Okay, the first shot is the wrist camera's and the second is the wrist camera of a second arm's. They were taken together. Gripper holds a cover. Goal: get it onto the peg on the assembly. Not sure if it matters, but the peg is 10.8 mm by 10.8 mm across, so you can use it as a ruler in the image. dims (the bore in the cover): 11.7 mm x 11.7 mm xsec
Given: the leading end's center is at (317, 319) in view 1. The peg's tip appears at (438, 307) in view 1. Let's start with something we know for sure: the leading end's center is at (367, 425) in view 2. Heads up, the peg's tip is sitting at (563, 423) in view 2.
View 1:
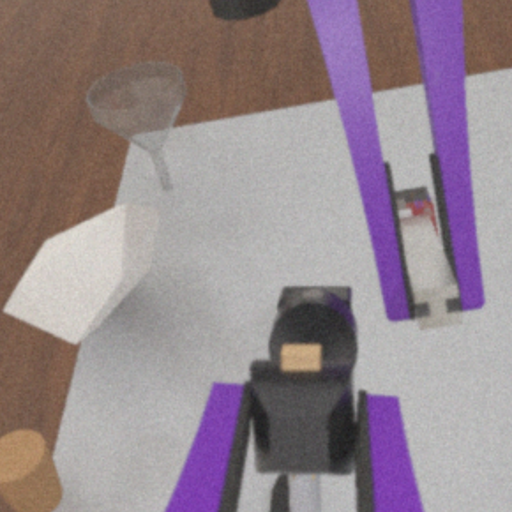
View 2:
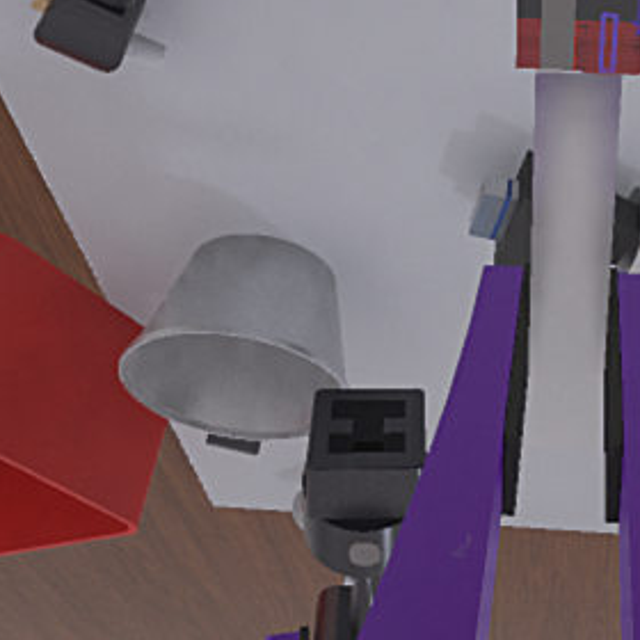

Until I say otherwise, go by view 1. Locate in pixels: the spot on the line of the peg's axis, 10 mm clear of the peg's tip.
(443, 323)

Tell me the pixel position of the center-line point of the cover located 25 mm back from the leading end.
(311, 358)

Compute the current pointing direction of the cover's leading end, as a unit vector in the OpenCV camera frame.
[0.12, -0.26, 0.96]

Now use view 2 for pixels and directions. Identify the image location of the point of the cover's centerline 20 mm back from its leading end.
(368, 520)

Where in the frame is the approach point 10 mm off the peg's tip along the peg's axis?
(561, 471)

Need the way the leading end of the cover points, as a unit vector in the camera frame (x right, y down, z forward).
[0.05, -0.90, -0.43]

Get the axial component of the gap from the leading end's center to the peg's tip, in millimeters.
0.8

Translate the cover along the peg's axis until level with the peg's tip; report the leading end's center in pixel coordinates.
(367, 422)

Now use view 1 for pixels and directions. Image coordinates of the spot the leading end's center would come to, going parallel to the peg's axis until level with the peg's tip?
(317, 317)

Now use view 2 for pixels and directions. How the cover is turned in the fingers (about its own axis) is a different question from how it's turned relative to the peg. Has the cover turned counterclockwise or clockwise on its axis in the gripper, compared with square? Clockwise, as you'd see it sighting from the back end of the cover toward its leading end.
counterclockwise

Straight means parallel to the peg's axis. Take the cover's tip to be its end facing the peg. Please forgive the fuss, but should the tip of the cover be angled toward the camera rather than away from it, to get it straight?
Yes

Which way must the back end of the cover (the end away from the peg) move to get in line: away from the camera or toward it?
Away from the camera

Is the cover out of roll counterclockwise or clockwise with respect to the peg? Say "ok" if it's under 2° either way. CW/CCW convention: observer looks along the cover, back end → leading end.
clockwise

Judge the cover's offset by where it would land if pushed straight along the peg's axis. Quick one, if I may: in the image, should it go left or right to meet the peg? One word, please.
right

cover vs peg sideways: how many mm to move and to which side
30.3 mm, right

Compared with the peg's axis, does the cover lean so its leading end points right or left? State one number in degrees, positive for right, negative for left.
+2

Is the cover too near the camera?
No

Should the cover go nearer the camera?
Yes
